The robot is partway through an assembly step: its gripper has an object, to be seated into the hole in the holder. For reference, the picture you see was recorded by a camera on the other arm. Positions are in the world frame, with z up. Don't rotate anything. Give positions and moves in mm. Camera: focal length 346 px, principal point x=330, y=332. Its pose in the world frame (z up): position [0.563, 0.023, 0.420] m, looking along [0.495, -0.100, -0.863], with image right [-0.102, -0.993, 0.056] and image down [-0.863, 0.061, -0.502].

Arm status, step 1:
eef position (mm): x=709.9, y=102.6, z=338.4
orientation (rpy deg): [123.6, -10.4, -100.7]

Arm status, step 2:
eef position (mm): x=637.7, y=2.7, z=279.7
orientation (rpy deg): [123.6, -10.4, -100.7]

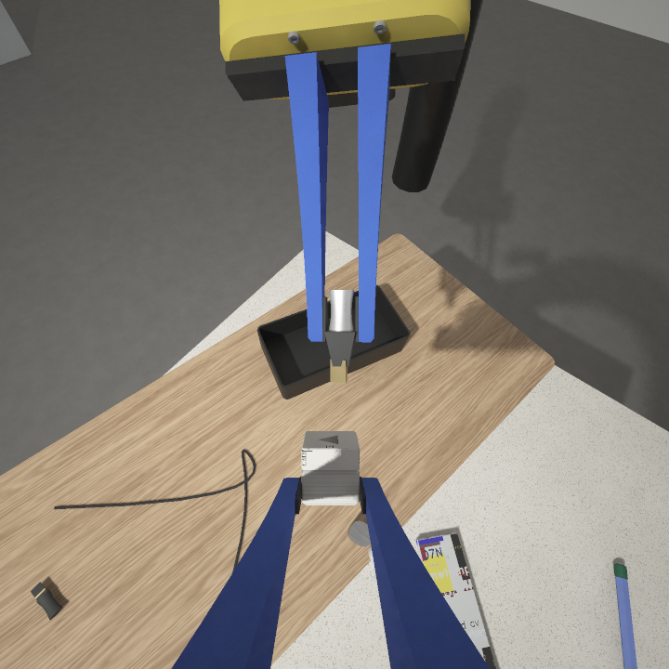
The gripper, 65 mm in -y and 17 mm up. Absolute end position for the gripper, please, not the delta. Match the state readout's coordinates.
x=637.7, y=-62.3, z=296.7
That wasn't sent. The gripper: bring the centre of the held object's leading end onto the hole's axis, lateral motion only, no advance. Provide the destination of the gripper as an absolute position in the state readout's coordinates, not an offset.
x=630.4, y=9.1, z=291.6
